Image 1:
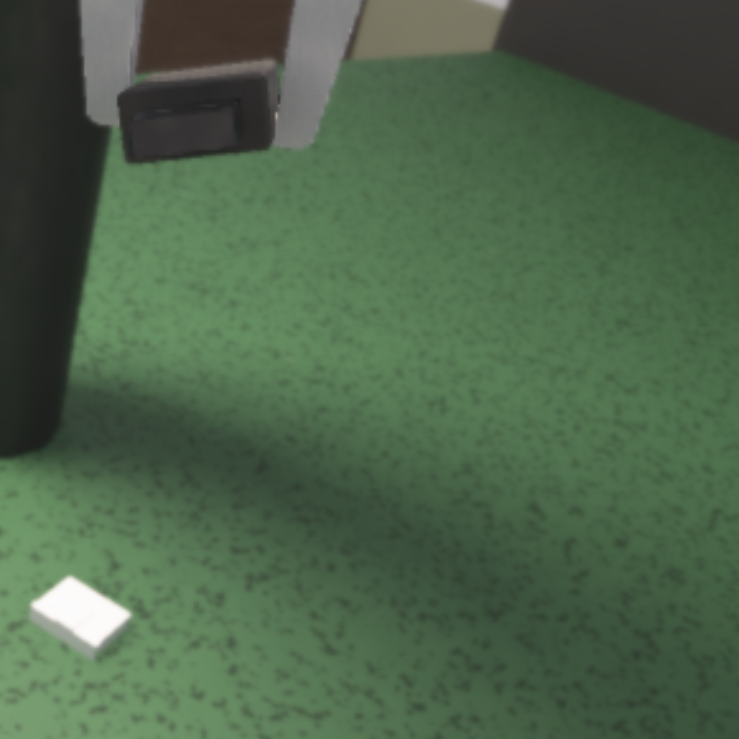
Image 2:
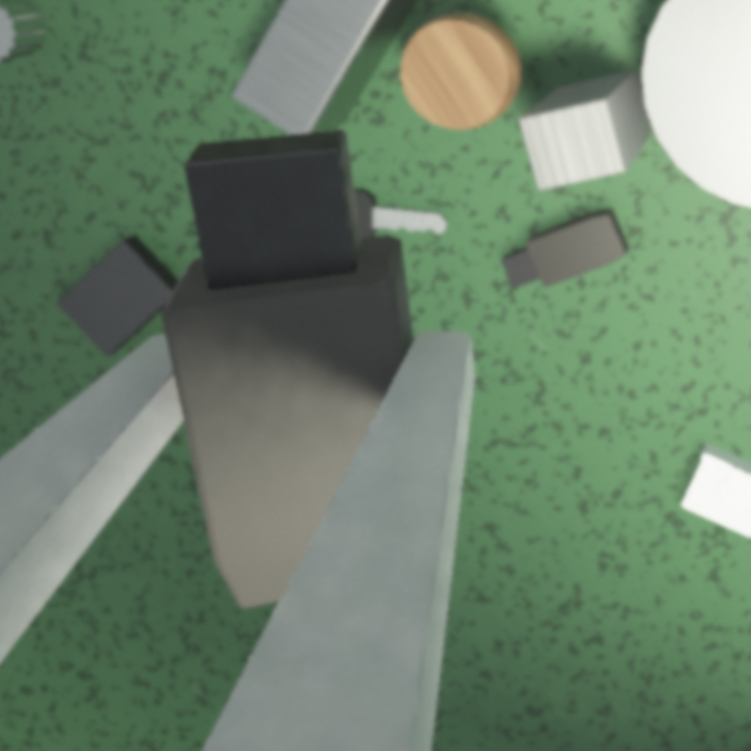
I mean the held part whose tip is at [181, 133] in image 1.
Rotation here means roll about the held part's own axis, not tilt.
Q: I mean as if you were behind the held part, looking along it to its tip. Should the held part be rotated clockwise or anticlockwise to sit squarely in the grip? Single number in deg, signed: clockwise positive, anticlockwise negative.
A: -13

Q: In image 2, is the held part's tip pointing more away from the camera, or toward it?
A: Toward

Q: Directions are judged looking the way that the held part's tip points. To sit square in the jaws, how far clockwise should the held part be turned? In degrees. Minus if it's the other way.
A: -13

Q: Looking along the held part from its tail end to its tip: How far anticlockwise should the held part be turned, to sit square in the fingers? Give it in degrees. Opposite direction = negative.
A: 13
